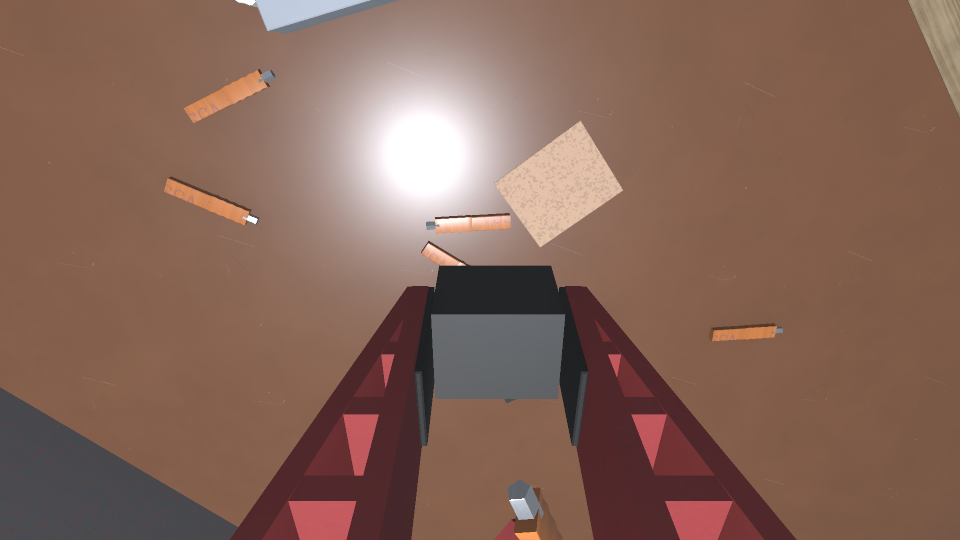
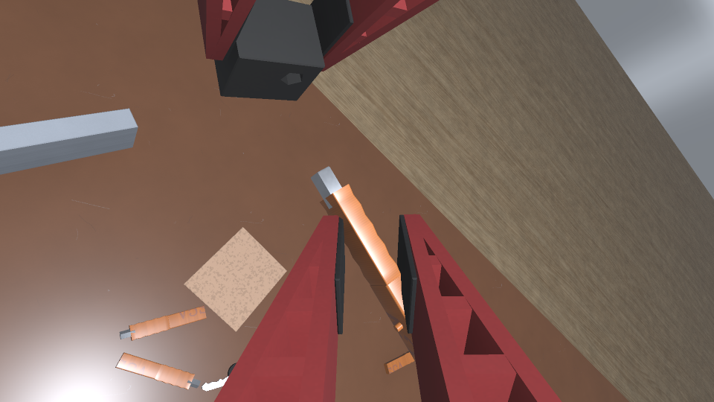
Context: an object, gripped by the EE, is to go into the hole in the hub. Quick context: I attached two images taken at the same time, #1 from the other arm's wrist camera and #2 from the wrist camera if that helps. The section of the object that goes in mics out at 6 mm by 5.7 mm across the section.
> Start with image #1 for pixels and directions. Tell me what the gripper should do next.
Tilt the object's rear end 21 degrees to the left, pivoting on its tip. Twist it 11 degrees clockwise, as seen from its rear end. Shift the object 1 mm to the left and 4 mm further from the camera. Then slide it straight in.
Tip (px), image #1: (518, 490)
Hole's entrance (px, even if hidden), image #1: (519, 376)
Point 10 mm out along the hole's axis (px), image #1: (518, 413)
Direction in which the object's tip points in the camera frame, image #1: [-0.35, -0.85, -0.39]
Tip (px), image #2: (320, 171)
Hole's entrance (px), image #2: (292, 78)
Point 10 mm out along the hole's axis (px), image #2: (299, 111)
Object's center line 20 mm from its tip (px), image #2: (359, 236)
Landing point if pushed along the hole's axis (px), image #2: (299, 71)
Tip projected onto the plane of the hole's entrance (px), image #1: (523, 389)

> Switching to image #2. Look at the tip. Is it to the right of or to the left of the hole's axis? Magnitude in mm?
2 mm right

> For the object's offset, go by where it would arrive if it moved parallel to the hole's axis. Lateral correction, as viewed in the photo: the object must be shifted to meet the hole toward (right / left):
Left

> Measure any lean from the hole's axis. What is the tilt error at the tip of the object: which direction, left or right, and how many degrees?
Left, 19°

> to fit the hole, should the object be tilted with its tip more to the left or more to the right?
right
